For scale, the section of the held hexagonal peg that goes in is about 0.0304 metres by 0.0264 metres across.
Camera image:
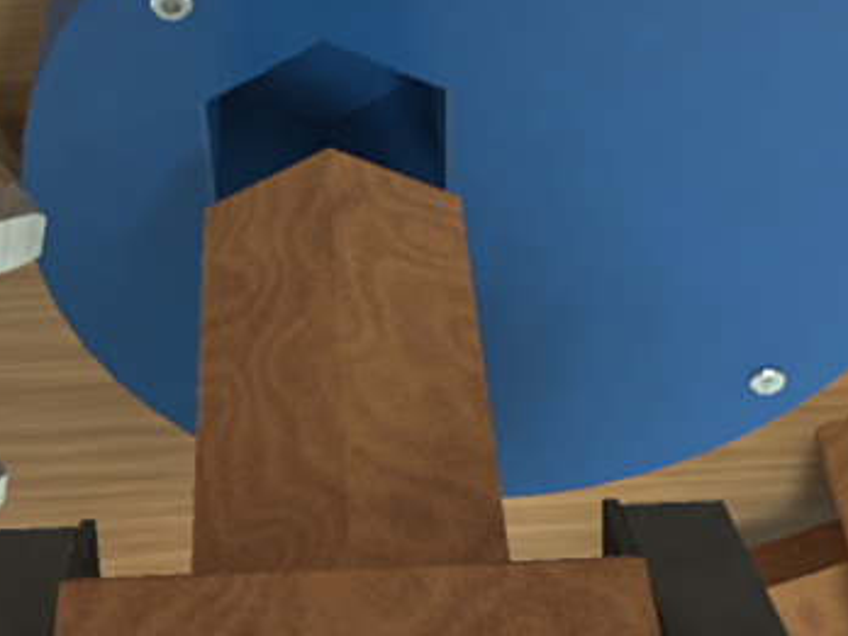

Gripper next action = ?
It's lined up and straight, so slide it straight in.

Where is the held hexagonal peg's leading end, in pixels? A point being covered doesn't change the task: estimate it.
(334, 251)

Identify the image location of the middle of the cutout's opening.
(328, 153)

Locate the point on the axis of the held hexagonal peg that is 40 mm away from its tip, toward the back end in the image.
(350, 576)

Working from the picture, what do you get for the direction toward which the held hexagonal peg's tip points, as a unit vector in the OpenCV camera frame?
[-0.01, -0.62, 0.78]

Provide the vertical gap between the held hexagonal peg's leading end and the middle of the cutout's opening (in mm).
15.7 mm

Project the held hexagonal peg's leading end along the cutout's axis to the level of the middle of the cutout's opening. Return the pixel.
(329, 153)

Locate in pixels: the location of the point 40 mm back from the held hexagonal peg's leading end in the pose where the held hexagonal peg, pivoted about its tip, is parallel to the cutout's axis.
(350, 576)

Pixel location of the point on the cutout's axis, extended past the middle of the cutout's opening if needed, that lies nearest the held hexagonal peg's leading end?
(332, 251)

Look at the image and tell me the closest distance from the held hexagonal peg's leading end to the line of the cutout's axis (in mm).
0.2 mm
